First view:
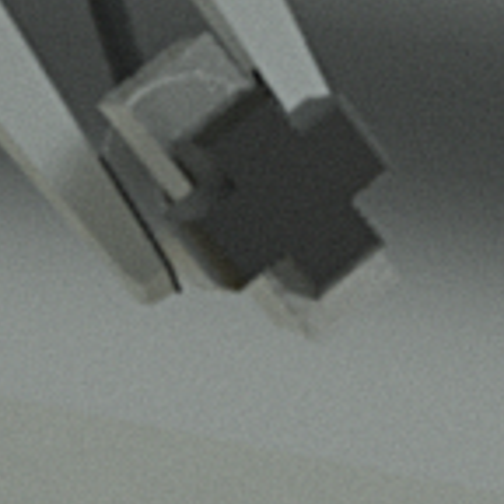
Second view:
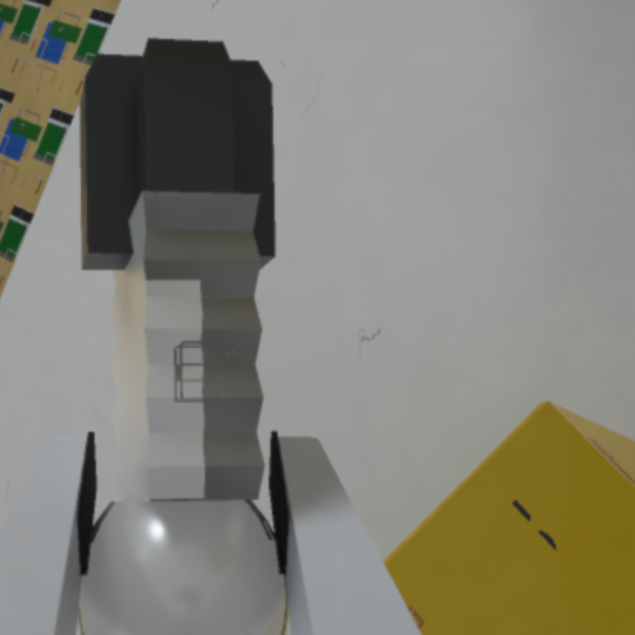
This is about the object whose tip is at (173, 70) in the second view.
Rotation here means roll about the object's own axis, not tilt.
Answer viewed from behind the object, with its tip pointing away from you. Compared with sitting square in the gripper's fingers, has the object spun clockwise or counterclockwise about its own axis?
clockwise
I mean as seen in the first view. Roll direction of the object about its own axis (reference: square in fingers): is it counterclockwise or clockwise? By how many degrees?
counterclockwise, 9 deg
